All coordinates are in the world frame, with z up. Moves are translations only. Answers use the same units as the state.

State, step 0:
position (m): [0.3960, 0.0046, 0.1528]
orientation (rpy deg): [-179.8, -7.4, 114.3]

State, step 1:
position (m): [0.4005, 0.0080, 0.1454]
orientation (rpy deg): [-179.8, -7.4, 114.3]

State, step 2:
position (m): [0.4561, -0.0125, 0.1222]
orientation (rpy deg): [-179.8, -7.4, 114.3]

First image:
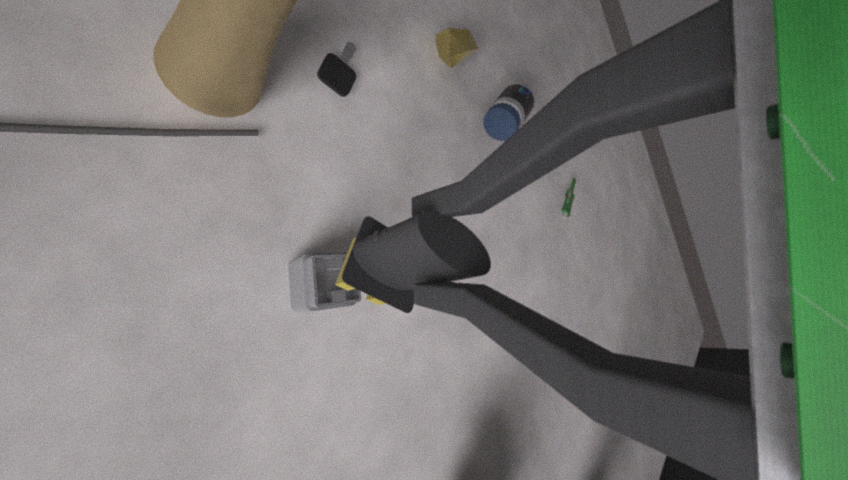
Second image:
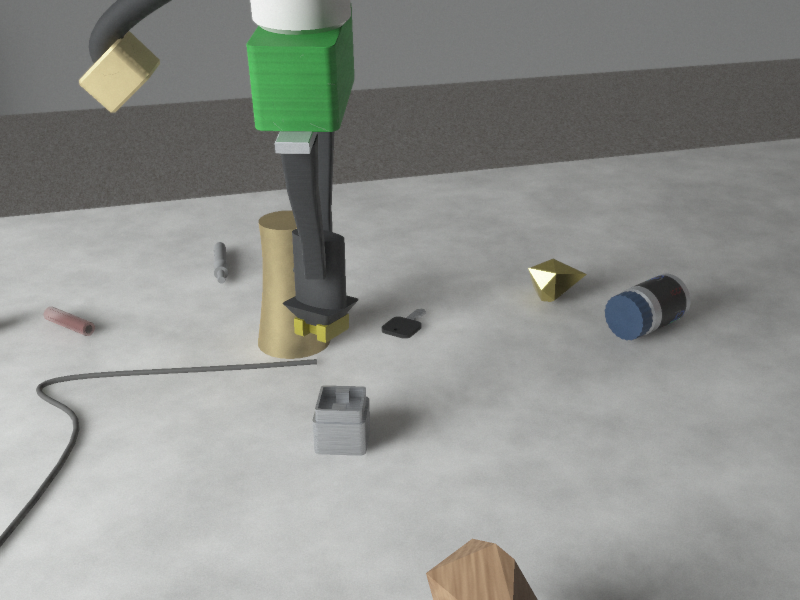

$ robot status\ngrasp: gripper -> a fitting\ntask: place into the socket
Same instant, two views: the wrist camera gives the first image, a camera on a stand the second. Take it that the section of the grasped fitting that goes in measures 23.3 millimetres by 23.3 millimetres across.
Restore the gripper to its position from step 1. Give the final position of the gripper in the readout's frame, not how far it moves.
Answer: [0.4005, 0.0080, 0.1454]
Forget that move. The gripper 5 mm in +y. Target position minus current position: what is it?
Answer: [0.0000, 0.0050, 0.0000]
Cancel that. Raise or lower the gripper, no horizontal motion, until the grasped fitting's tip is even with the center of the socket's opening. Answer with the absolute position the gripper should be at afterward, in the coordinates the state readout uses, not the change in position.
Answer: [0.4561, -0.0125, 0.0758]
